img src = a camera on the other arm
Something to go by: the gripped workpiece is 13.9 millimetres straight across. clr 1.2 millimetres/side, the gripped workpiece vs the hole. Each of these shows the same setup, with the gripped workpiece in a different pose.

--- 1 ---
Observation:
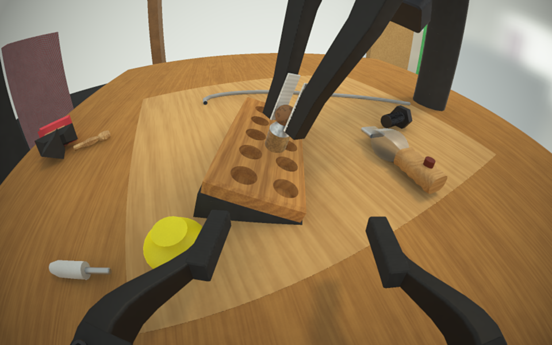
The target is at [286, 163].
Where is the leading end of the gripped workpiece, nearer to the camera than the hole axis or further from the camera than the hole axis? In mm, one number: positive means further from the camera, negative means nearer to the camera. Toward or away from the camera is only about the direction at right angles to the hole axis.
-4.2

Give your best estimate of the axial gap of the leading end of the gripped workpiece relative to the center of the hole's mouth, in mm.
11.6 mm

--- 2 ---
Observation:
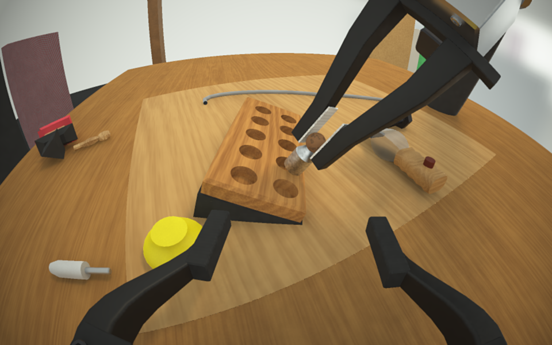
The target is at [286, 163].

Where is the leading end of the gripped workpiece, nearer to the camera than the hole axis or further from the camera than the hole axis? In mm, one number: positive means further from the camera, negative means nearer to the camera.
-5.6

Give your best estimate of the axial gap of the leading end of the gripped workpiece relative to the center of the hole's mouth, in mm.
2.8 mm

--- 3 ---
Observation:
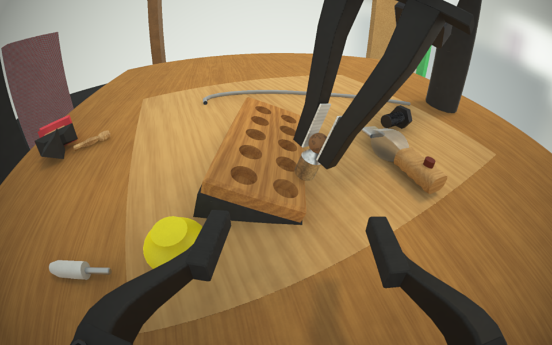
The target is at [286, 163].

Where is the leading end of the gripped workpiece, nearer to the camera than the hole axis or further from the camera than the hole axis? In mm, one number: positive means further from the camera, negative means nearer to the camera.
-6.9

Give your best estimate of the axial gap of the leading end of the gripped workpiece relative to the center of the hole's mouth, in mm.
3.1 mm

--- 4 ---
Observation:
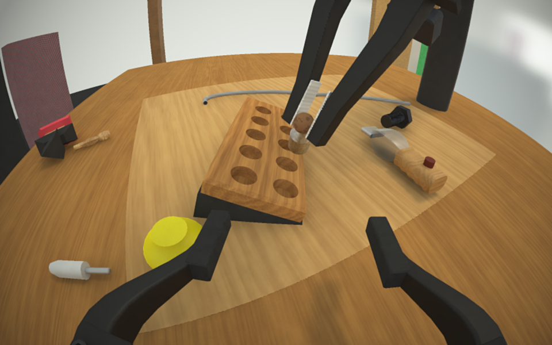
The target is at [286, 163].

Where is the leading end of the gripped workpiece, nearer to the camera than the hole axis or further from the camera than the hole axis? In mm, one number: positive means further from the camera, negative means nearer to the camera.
+2.7

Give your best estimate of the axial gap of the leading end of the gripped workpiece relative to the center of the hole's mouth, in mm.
14.9 mm

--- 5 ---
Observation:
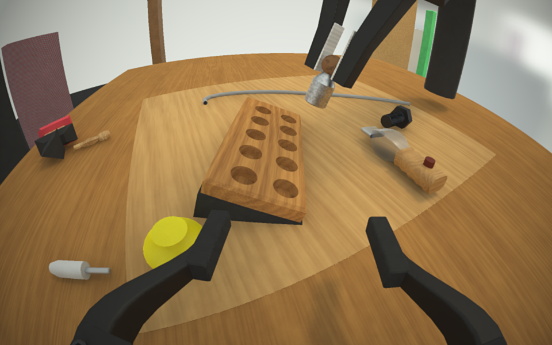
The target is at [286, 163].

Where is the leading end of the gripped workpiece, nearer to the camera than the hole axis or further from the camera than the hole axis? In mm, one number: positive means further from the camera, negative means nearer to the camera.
-0.8

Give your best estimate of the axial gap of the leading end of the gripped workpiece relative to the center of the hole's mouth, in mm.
47.3 mm

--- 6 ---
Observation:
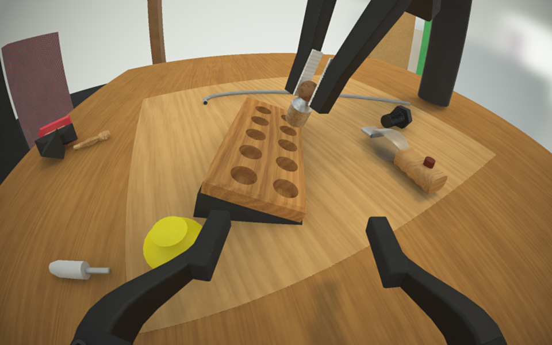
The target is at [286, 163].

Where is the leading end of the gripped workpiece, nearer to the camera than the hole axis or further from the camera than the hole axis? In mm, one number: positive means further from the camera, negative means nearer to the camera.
+6.5

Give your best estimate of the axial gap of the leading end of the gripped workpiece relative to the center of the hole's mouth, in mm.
29.3 mm

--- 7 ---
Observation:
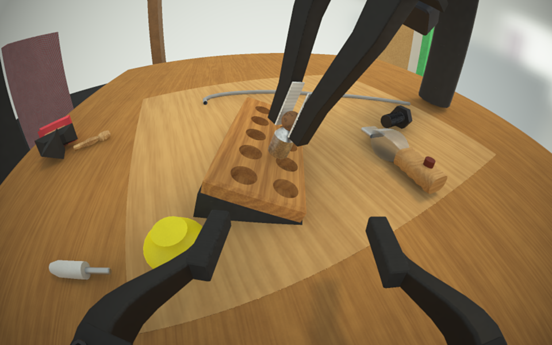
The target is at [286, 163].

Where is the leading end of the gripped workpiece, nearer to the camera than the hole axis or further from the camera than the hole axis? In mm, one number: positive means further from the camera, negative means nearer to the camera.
-3.0

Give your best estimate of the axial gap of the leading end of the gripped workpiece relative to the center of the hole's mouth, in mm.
7.2 mm

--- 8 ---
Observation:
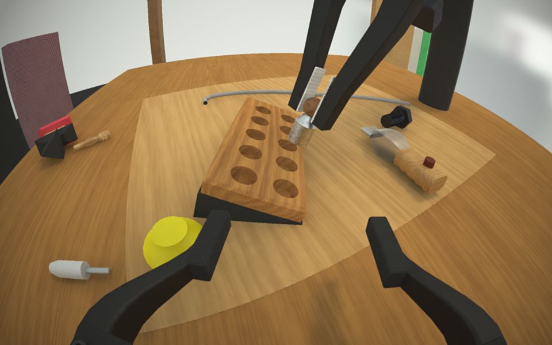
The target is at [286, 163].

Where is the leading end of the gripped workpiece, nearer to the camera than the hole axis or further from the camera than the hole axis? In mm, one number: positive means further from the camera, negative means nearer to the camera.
0.0

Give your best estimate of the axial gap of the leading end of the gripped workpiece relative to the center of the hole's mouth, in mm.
19.2 mm
